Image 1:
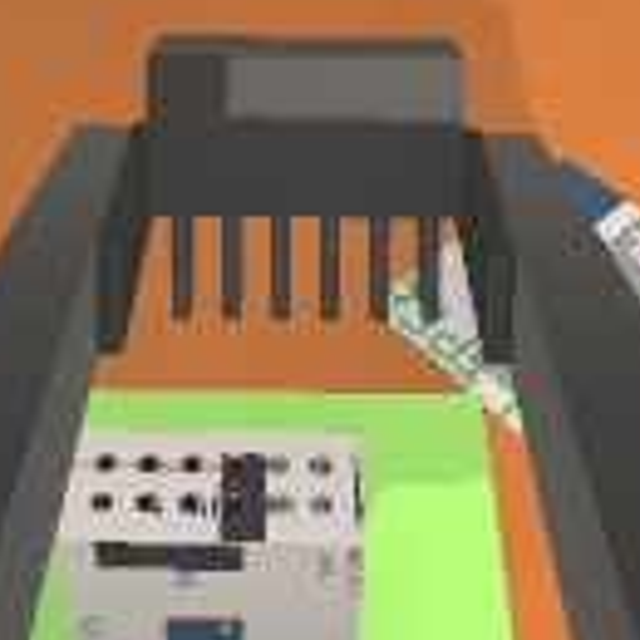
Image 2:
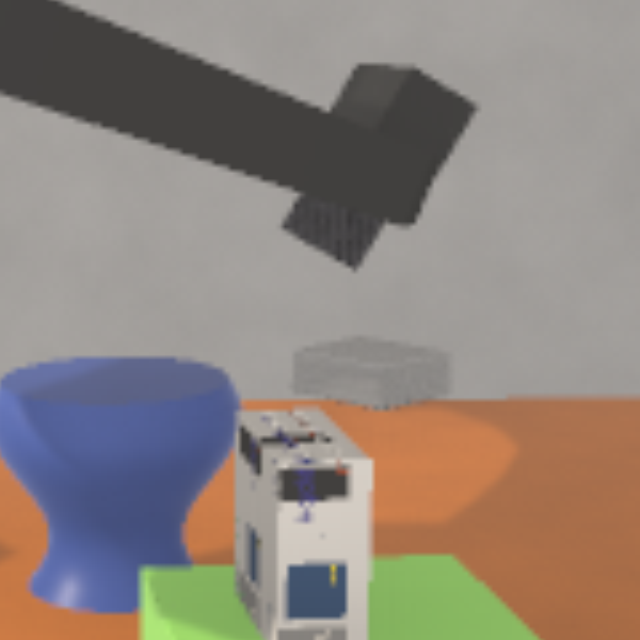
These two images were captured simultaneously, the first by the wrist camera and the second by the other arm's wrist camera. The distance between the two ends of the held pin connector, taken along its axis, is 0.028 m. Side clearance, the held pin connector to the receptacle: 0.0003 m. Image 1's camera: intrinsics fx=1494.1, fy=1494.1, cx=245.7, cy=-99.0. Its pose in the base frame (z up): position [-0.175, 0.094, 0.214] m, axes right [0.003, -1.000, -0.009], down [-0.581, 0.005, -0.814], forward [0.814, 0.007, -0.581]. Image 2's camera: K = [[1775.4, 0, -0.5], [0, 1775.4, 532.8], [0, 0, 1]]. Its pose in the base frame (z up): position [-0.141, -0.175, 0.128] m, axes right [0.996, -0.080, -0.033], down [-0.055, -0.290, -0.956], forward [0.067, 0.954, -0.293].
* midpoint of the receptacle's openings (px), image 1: (212, 481)
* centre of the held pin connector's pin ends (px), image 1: (305, 309)
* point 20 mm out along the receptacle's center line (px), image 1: (208, 373)
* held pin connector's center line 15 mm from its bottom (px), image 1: (305, 167)
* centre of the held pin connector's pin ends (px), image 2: (316, 248)
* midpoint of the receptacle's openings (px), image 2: (300, 433)
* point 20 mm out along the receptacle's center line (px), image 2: (302, 311)
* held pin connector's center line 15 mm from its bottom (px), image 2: (369, 160)
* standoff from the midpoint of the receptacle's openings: 31.4 mm
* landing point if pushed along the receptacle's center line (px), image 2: (312, 449)
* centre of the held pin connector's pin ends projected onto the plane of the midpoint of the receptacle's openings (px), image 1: (301, 486)
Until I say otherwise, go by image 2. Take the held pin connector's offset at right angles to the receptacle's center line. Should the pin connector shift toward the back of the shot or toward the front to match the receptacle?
Toward the back
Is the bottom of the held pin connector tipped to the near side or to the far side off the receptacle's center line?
near side
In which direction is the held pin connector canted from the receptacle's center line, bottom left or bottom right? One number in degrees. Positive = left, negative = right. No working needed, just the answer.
+30
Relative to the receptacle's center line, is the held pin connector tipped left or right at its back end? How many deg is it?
30 degrees right
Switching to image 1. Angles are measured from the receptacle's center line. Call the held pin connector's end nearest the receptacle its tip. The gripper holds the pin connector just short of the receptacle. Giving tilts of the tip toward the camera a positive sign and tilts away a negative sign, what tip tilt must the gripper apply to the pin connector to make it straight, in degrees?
-31°
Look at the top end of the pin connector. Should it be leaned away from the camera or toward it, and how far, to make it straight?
Toward the camera, 31 degrees
